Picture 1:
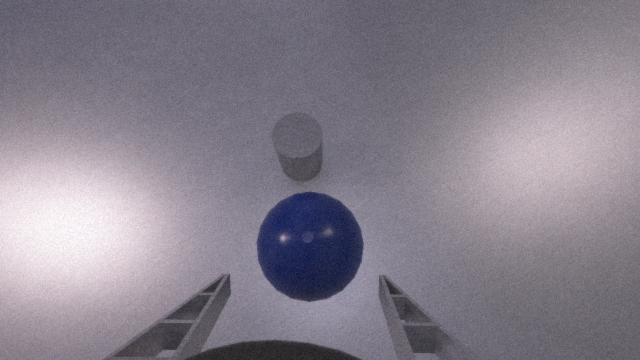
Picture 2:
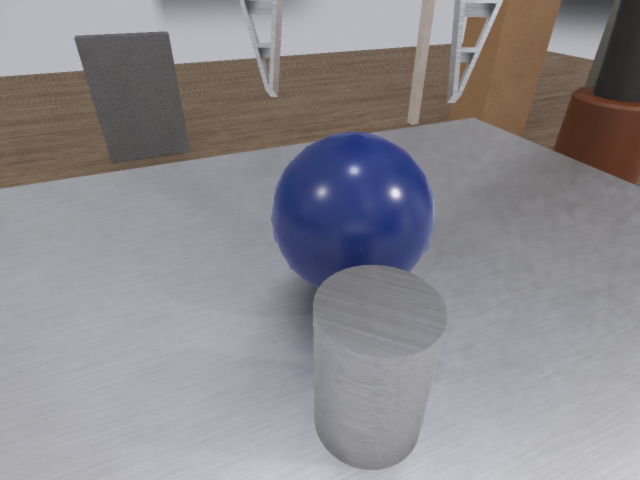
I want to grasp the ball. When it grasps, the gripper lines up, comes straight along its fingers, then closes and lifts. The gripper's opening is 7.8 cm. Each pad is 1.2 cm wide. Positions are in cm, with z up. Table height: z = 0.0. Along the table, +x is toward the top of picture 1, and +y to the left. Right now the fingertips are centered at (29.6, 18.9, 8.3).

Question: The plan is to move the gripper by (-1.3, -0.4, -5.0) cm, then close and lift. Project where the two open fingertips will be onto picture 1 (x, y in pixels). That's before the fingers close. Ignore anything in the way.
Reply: (255, 303) and (372, 304)

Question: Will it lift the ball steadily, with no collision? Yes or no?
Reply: No

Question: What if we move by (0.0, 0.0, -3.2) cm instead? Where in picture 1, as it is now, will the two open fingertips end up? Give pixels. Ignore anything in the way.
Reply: (245, 283) and (369, 284)

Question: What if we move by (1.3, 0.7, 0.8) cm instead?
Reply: (214, 256) and (365, 258)
